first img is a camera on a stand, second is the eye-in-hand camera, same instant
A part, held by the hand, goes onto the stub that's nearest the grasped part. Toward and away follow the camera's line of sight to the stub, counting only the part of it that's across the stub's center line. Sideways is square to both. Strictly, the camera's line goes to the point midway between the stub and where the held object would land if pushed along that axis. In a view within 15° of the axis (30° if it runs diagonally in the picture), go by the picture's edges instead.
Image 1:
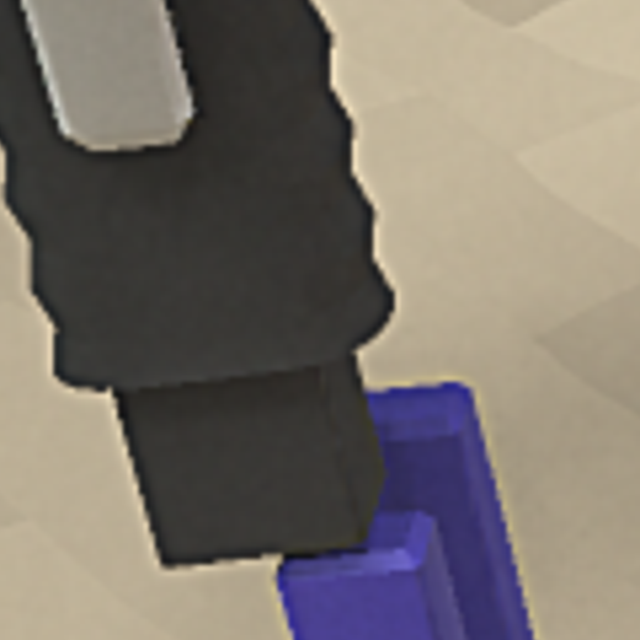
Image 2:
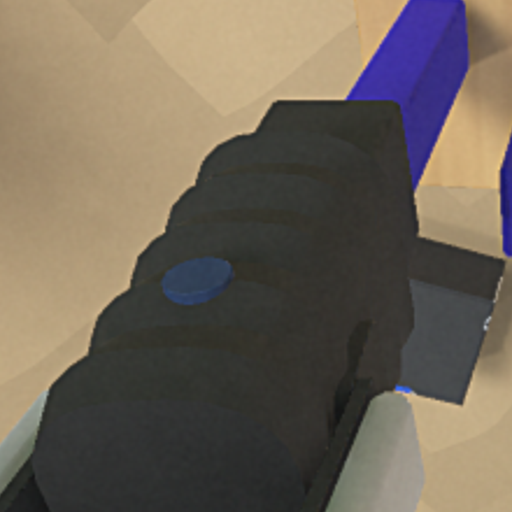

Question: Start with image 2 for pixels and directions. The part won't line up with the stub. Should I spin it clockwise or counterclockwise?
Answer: Spin it 2.0° clockwise.
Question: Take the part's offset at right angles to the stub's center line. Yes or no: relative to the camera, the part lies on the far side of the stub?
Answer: No
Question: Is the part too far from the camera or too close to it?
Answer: Too close to the camera, by 6.3 mm.
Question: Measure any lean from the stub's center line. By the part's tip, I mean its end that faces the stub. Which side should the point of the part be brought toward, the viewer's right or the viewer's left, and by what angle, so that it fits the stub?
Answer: The viewer's right, 3.2°
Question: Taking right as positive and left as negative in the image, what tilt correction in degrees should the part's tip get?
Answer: 3.2°
